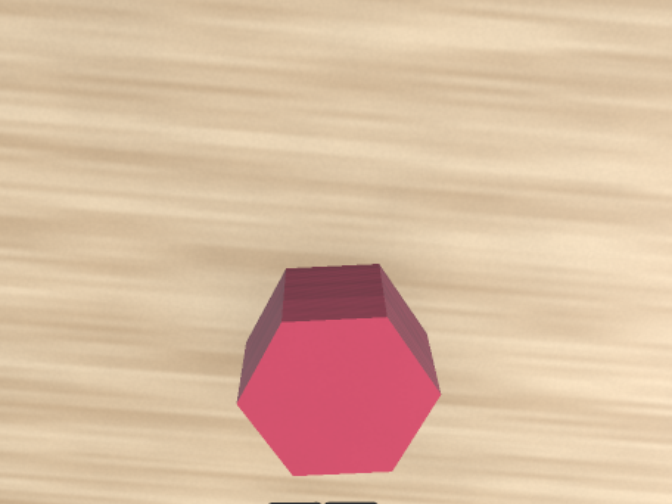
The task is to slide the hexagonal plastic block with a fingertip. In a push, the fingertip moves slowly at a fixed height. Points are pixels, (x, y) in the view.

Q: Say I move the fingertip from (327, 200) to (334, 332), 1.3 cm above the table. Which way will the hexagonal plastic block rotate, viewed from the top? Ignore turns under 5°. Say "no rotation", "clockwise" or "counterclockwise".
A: no rotation
